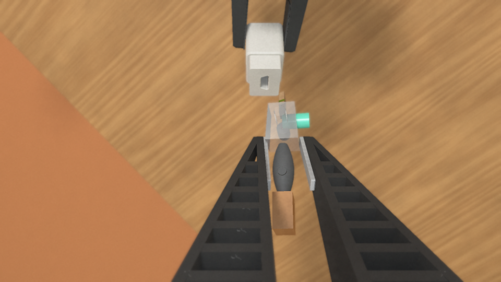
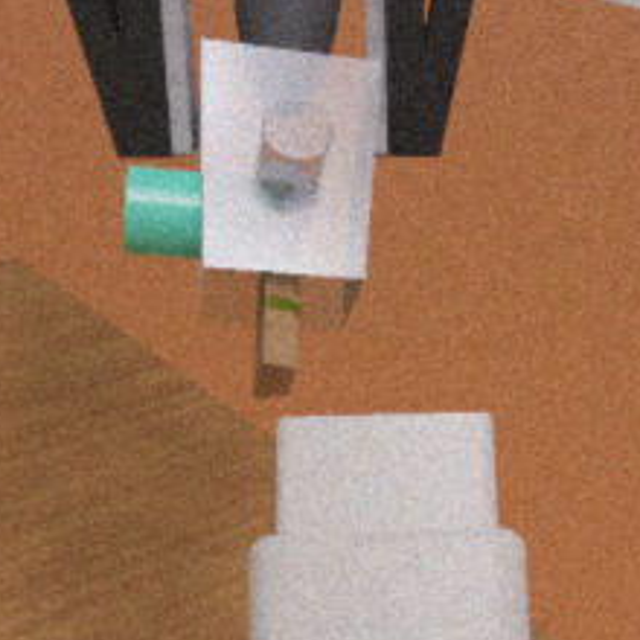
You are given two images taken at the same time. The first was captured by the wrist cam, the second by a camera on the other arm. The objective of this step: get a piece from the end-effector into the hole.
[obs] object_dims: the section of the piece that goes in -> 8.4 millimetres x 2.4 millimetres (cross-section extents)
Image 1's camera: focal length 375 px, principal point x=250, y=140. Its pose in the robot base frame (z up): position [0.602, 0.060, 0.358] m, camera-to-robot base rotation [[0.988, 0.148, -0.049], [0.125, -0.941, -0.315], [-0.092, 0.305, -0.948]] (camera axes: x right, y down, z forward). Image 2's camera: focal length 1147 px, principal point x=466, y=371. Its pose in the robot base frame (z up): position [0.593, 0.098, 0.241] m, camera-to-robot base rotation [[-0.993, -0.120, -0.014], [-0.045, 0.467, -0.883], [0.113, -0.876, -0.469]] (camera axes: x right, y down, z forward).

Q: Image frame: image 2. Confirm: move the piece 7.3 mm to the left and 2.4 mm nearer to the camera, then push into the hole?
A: No. That move goes the wrong way. Swing the piece's rear end 3 degrees nearer to the camera, pivoting on its tip. Twist it 10 degrees clockwise, as seen from its rear end. Move the piece 7.3 mm to the right and 2.4 mm nearer to the camera. Then push it straight in.
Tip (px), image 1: x=282, y=96
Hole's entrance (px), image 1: x=264, y=83
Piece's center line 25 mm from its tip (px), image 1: x=283, y=150
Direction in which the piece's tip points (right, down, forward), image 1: [0.02, -0.91, 0.42]
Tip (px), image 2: x=275, y=382
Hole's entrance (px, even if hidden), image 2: x=384, y=448
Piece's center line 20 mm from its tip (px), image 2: x=283, y=128
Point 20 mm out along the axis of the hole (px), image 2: x=378, y=175
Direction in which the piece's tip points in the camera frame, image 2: [0.02, 0.95, -0.32]
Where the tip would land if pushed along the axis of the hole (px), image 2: x=274, y=458
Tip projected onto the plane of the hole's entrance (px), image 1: x=281, y=86
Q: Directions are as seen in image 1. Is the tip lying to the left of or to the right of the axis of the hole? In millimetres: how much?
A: 7.2 mm right
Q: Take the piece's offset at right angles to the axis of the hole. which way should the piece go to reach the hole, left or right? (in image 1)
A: left
